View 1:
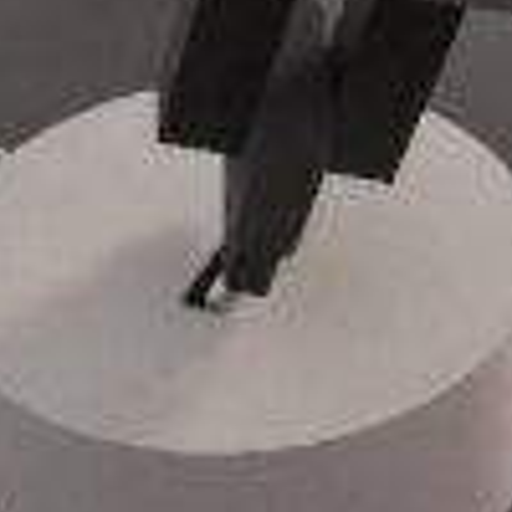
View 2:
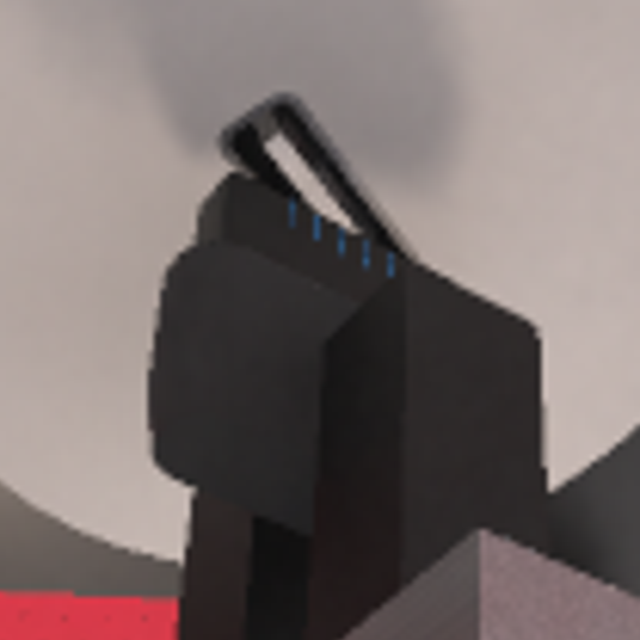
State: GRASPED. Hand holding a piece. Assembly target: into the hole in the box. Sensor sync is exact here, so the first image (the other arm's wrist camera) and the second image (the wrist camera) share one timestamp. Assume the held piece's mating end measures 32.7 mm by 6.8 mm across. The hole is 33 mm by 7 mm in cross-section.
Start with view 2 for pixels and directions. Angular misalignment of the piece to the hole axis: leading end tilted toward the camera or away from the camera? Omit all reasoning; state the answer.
Toward
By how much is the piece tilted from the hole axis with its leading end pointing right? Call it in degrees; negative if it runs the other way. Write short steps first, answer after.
Leading end at (359, 264)
10 mm back along its center line: (356, 339)
If it were straight, that would be at (386, 322)
The difference has a component of 34.6 px left
At about 10.74 px/mm, that's 34.6 / 10.74 = 3.2 mm
Its back end leans asin(3.2 / 10) = 19° that way, so its leading end points right
Answer: 19
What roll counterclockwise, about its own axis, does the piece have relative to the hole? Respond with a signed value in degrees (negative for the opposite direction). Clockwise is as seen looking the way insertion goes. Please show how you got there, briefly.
Across its leading end, its midline runs from (212, 189) to (494, 332)
Matched to the hole, that would run from (267, 149) to (440, 364)
So it's rolled about 26° counterclockwise
Answer: 26
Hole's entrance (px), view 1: (246, 244)
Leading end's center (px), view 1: (244, 217)
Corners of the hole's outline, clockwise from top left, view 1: (267, 180), (308, 189), (222, 314), (179, 303)
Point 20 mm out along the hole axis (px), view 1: (237, 139)
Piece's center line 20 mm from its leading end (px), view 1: (277, 123)
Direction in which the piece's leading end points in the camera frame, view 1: [-0.19, 0.69, 0.70]
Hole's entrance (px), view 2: (346, 234)
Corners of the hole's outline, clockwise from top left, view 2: (223, 140), (285, 97), (454, 318), (399, 354)
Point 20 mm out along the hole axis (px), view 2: (399, 351)
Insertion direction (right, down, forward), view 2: [-0.29, -0.62, 0.73]
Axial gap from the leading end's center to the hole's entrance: 5.4 mm
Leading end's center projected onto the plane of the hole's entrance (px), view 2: (346, 234)
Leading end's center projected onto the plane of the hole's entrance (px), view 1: (246, 244)
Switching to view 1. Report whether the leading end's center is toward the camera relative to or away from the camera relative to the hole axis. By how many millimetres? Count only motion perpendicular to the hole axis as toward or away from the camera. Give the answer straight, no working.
0.0 mm
